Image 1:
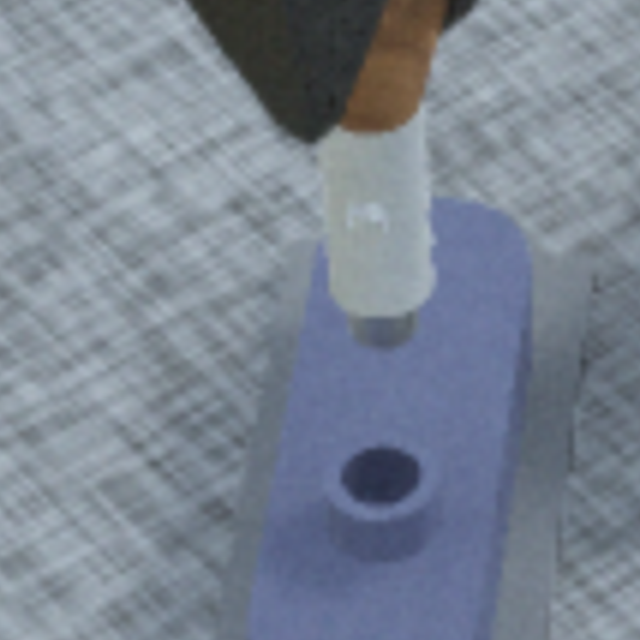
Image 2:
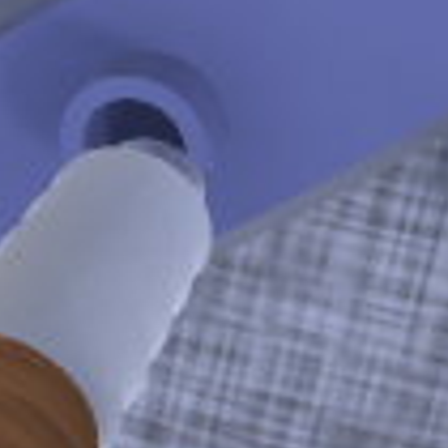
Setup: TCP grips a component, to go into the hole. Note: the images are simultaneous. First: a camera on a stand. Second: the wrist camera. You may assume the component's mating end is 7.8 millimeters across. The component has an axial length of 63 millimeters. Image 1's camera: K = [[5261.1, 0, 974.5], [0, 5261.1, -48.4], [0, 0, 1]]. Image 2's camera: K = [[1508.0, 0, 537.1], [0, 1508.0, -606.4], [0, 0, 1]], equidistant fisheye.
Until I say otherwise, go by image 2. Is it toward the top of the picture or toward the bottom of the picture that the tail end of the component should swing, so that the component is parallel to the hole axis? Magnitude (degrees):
0°
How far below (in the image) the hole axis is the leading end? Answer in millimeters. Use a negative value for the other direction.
-4
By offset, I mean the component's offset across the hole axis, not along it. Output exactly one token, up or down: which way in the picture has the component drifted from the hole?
up
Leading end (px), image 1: (383, 325)
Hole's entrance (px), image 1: (381, 476)
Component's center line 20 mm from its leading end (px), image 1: (376, 197)
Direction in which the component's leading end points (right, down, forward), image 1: [-0.03, 0.74, 0.67]
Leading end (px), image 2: (153, 185)
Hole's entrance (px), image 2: (134, 147)
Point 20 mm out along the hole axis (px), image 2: (64, 240)
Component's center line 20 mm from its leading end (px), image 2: (75, 303)
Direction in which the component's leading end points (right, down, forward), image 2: [0.00, 0.13, 0.99]
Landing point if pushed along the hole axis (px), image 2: (202, 111)
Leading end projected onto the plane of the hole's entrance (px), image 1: (389, 429)
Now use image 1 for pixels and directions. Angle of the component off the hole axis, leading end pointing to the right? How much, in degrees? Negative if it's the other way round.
0
